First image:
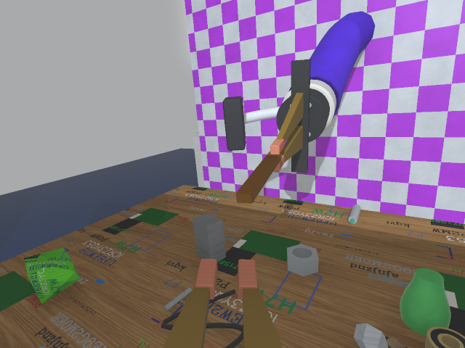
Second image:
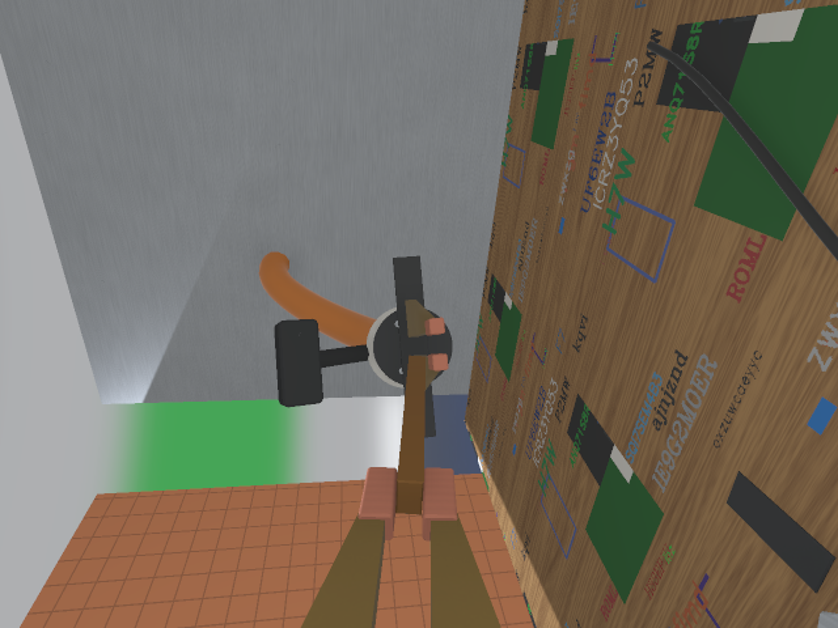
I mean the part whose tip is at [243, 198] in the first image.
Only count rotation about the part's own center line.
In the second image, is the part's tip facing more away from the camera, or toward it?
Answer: Away
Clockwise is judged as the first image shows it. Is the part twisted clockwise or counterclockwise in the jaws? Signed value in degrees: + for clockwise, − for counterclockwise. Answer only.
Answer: -3
